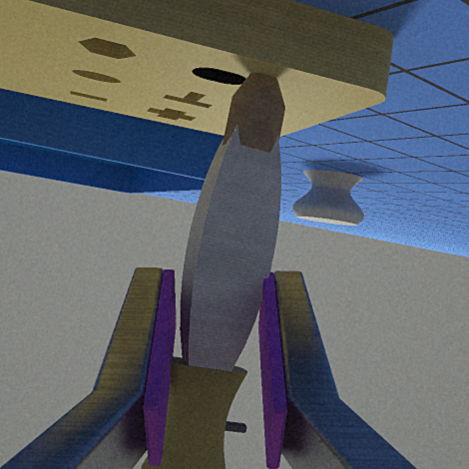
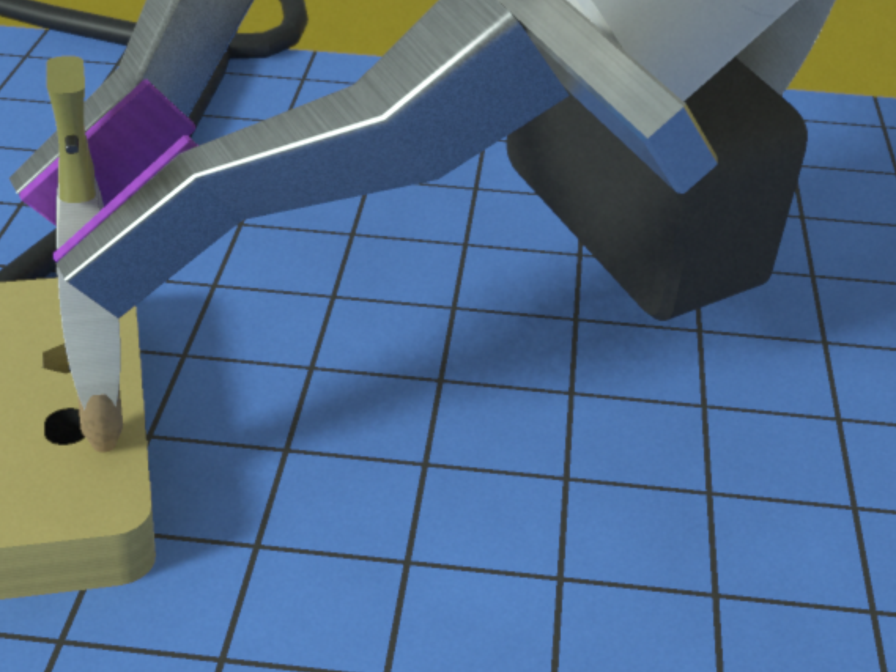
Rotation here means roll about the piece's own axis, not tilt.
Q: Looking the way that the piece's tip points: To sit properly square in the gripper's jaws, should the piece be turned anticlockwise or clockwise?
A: Anticlockwise
